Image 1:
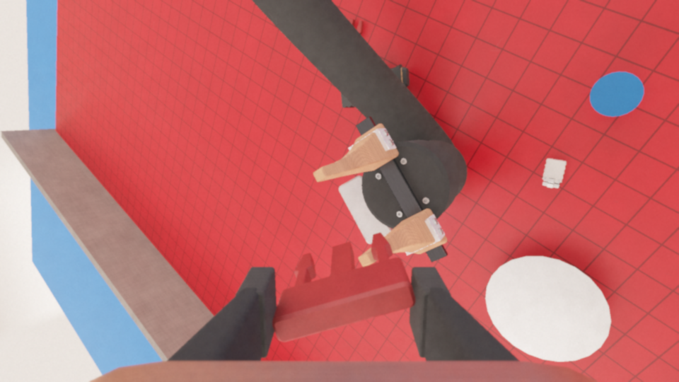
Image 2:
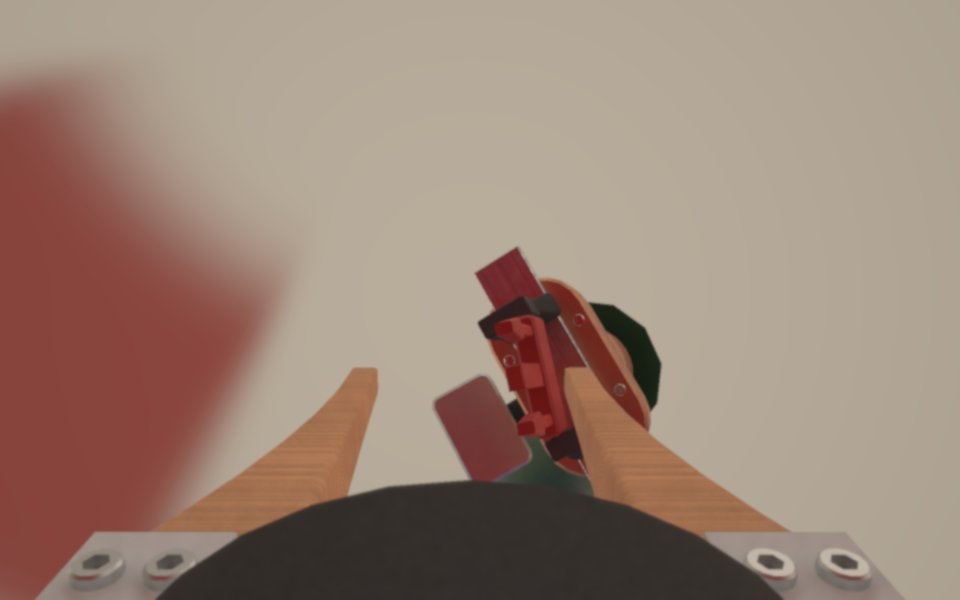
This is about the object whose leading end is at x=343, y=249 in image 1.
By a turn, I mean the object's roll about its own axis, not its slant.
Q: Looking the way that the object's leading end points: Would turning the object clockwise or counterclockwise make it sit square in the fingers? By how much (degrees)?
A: 17 deg clockwise

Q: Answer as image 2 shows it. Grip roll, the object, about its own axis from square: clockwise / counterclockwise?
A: Clockwise

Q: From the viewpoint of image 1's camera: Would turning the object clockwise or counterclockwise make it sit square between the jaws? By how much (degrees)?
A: 17 deg clockwise
